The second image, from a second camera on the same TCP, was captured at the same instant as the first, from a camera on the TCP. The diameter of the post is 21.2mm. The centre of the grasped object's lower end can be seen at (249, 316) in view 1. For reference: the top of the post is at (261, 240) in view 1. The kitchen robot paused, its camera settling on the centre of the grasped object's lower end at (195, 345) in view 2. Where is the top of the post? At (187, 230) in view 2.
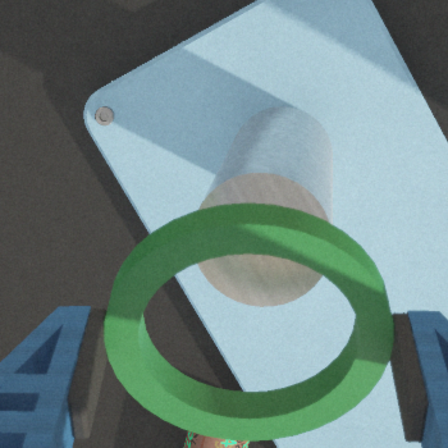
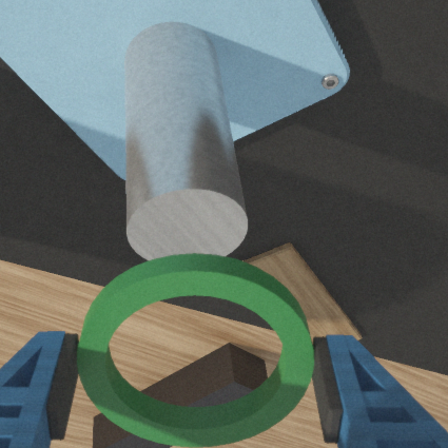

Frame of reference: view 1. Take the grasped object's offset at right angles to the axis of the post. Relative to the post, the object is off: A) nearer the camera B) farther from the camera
B
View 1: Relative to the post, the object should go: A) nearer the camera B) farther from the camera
A
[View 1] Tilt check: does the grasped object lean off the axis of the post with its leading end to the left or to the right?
Left
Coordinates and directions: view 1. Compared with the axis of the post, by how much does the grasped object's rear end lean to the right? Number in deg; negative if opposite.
9
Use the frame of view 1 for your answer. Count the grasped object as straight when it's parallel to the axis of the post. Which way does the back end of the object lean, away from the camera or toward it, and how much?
Away from the camera, 15 degrees.
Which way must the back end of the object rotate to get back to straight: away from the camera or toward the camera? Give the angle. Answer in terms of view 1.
Toward the camera, 15°
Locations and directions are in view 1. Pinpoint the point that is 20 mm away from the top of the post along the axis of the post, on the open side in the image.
(247, 298)
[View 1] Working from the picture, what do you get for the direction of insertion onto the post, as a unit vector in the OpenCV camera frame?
[0.09, -0.19, 0.98]
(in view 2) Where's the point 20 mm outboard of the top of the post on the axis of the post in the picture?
(197, 331)
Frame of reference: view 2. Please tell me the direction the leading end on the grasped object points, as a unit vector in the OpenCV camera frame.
[0.00, -0.47, 0.88]
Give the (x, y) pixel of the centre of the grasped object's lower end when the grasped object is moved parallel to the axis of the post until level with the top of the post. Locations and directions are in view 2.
(184, 227)
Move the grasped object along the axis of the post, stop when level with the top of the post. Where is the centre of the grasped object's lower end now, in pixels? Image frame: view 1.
(265, 247)
